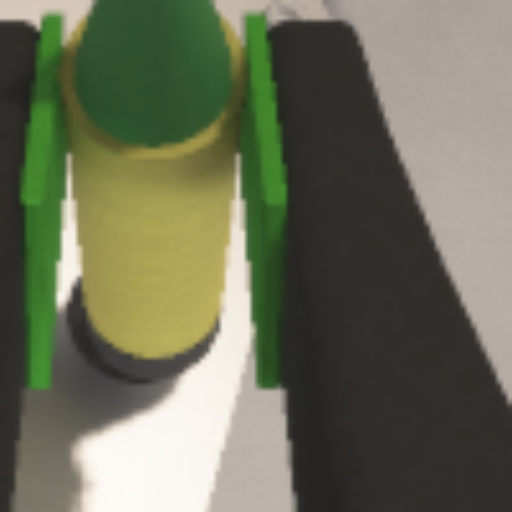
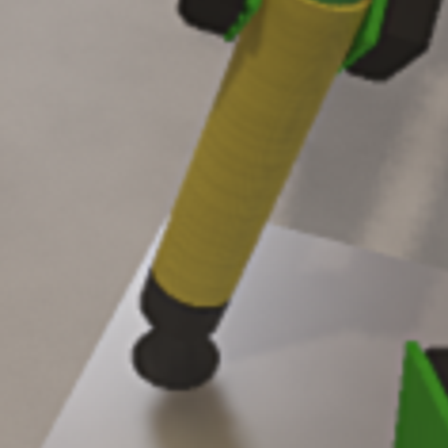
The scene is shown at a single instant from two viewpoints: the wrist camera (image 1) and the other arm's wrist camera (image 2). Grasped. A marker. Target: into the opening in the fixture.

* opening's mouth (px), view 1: (134, 316)
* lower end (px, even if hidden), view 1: (153, 317)
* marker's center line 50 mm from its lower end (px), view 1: (153, 120)
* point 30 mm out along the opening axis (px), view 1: (215, 212)
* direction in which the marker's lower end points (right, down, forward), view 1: [0.00, 0.37, 0.93]
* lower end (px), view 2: (177, 313)
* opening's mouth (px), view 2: (175, 356)
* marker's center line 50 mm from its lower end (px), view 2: (294, 39)
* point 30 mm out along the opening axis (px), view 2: (184, 209)
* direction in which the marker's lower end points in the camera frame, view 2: [-0.26, 0.61, 0.75]
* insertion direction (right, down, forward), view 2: [-0.01, 0.63, 0.78]
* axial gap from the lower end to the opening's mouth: 7.1 mm
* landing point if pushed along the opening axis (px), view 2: (175, 345)
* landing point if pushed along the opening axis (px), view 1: (136, 338)
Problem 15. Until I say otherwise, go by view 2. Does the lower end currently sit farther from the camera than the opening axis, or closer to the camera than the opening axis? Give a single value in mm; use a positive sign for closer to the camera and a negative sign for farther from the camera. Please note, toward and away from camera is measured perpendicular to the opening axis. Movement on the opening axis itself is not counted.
-2.3
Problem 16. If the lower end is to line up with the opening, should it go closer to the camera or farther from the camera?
closer
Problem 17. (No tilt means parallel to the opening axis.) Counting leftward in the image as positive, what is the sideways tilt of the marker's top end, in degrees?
-14.4°
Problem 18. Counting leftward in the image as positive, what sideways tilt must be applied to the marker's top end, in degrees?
14.4°
